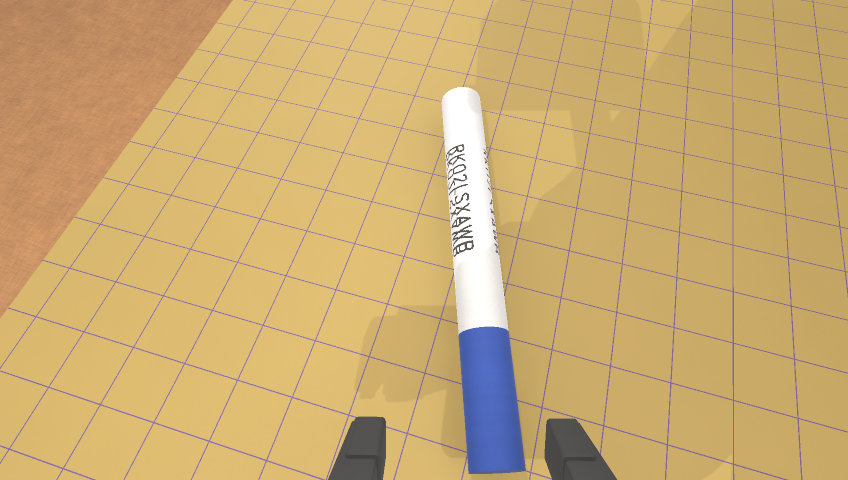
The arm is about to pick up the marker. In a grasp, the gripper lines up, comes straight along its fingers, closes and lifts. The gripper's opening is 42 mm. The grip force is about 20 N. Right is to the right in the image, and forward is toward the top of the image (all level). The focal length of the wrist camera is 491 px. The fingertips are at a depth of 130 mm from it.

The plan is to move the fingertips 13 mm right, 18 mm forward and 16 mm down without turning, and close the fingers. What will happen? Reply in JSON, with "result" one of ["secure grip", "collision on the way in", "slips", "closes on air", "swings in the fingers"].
{"result": "secure grip"}

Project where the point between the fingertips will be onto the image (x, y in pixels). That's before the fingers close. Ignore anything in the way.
[502, 380]

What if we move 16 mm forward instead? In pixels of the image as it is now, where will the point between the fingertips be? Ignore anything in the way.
[463, 378]

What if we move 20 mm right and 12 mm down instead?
[534, 442]
